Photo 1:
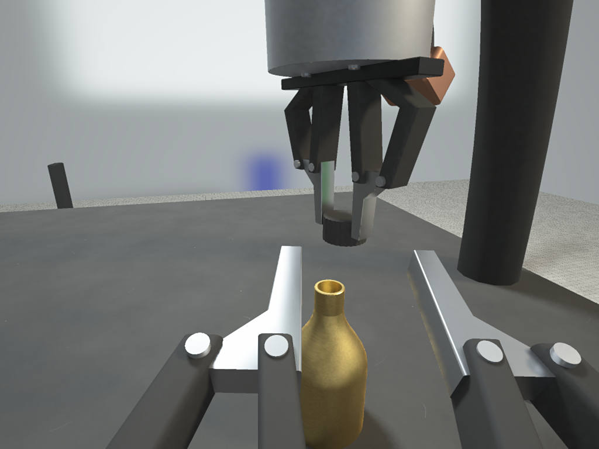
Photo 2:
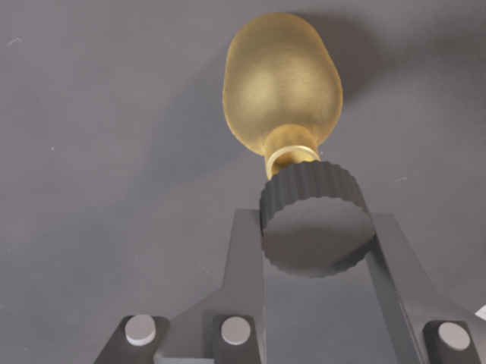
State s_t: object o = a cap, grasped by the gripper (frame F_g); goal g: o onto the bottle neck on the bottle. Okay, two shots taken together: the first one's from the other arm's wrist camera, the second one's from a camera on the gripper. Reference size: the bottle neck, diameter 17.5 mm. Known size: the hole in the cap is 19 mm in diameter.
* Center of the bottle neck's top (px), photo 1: [329, 286]
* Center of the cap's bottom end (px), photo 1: [344, 238]
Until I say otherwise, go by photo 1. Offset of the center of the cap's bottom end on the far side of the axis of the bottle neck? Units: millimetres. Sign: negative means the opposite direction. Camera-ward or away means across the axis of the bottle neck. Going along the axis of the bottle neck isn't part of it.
+6.1
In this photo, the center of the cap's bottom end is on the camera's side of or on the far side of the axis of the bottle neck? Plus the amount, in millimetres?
Far side, 6.1 mm
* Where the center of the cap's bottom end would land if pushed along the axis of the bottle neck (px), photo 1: [342, 282]
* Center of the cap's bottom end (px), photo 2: [309, 202]
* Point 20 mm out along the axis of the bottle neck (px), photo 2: [300, 211]
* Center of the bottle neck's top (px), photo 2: [293, 170]
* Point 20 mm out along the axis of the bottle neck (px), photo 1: [330, 254]
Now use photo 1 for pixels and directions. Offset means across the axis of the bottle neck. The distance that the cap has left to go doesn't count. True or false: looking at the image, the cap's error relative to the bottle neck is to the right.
True
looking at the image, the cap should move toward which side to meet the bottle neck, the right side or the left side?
the left side
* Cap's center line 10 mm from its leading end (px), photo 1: [345, 221]
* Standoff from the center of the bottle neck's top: 27.7 mm
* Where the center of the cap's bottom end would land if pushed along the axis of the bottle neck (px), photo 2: [297, 144]
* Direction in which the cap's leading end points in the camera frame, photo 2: [0.01, -0.59, 0.81]
